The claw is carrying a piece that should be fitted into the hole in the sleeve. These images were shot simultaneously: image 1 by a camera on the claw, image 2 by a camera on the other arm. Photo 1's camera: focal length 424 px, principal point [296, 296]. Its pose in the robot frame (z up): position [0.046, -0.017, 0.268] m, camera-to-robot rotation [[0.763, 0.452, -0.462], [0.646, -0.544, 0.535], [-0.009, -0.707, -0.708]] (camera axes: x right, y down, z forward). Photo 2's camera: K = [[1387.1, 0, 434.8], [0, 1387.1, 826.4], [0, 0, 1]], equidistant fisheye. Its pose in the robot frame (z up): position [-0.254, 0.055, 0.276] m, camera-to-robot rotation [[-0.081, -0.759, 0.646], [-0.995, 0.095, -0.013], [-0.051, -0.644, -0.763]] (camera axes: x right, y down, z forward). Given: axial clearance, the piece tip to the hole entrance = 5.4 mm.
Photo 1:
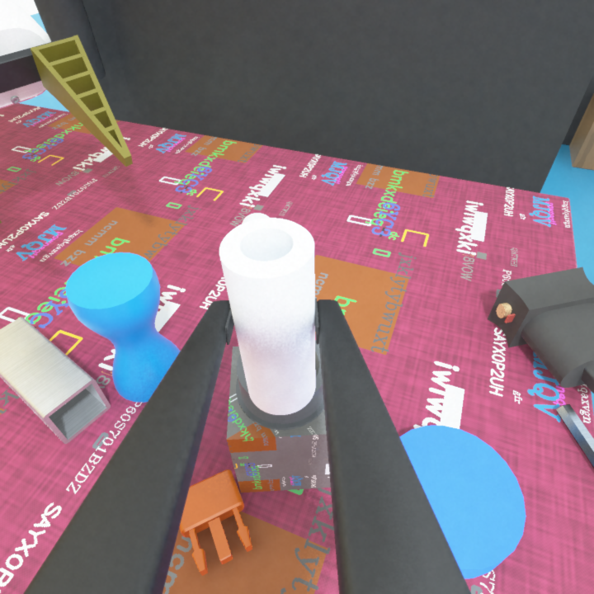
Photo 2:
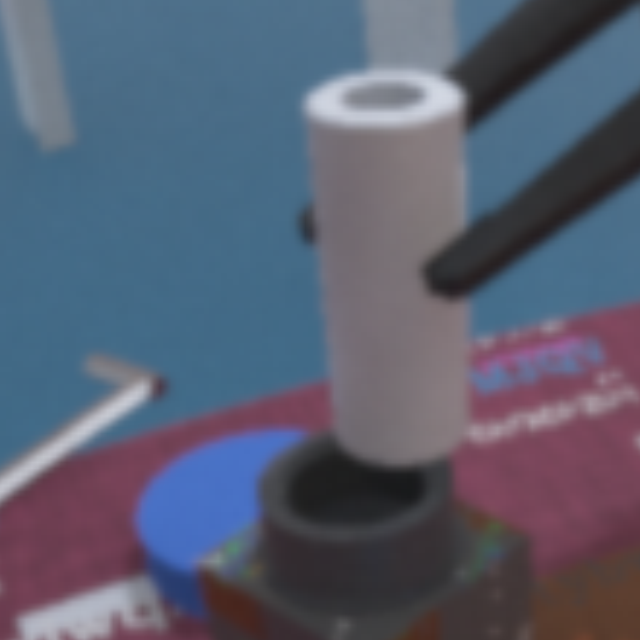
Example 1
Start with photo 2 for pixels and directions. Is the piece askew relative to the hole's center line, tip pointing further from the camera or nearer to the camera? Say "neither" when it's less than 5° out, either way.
neither
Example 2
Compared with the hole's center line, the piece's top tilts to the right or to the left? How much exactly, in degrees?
Right, 1°
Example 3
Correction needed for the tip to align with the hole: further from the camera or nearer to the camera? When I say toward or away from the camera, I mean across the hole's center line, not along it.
Nearer
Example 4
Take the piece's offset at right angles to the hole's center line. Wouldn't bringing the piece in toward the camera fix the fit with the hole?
Yes
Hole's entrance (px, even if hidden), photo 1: [282, 364]
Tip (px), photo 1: [281, 384]
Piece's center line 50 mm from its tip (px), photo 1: [272, 295]
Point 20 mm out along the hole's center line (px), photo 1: [280, 333]
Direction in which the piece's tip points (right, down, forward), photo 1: [0.04, 0.71, 0.71]
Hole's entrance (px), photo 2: [354, 478]
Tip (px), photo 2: [402, 425]
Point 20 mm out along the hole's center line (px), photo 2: [345, 392]
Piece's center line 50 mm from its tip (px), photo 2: [389, 199]
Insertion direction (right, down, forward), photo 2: [0.05, 0.64, 0.76]
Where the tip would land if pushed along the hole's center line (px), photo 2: [404, 447]
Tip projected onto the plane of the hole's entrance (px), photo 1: [282, 392]
